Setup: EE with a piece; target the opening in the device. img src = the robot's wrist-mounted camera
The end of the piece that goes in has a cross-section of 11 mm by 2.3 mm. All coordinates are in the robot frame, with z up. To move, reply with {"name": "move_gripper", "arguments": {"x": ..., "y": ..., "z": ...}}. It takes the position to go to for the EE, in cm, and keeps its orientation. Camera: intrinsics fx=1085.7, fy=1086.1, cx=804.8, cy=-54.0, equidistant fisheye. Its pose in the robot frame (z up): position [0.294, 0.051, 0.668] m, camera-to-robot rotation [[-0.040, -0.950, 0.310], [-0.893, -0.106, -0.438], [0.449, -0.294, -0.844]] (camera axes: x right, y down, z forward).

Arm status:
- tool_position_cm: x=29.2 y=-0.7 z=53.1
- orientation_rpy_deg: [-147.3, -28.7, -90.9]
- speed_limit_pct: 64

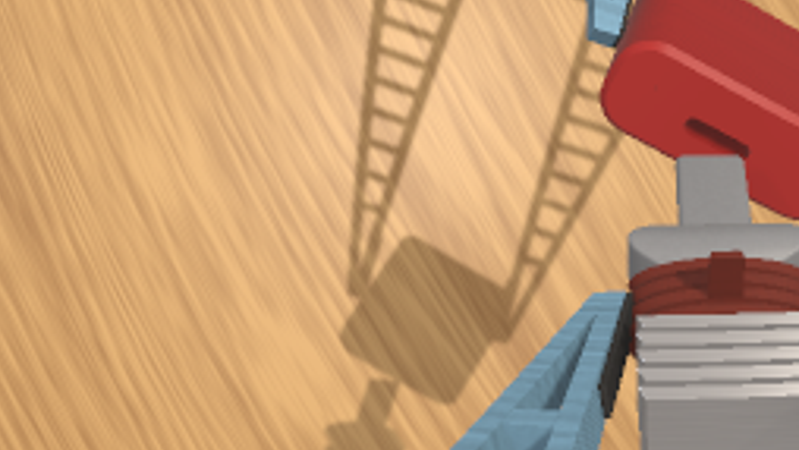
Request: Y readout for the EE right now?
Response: -0.7
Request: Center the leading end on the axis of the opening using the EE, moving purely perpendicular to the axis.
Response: {"name": "move_gripper", "arguments": {"x": 29.3, "y": -0.8, "z": 53.2}}
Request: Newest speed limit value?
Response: 64%
